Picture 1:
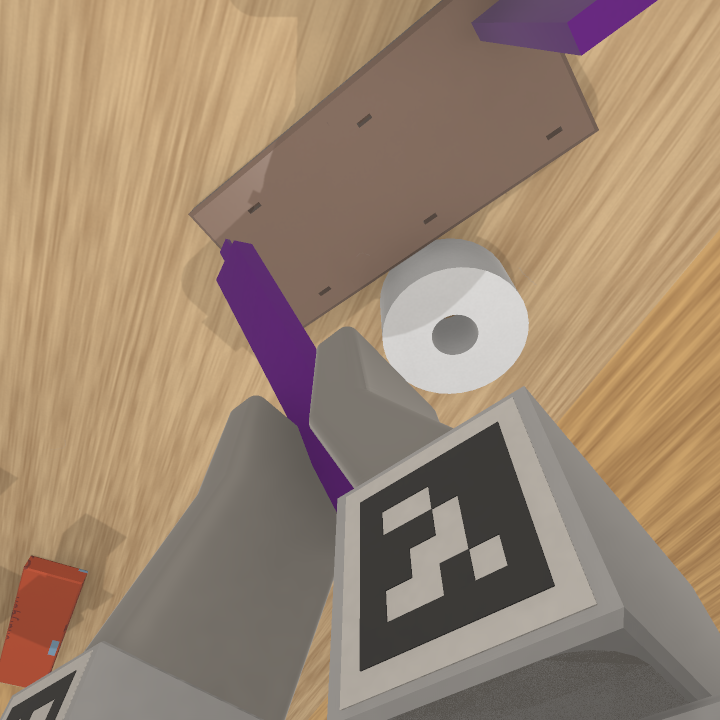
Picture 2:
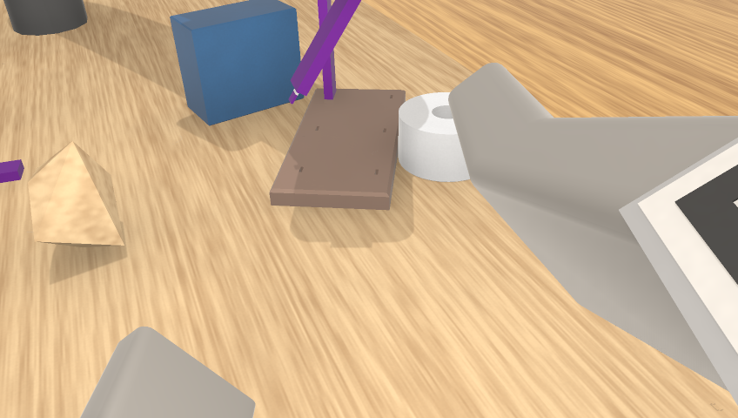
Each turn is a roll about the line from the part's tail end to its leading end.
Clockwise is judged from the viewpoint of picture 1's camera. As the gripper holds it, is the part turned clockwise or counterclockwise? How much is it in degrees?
counterclockwise, 18 degrees
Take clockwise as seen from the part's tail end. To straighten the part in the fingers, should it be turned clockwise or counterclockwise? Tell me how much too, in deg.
clockwise, 18 degrees
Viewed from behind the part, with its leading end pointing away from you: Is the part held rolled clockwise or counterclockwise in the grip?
counterclockwise
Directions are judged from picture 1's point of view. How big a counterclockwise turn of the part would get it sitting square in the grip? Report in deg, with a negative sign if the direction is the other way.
-18
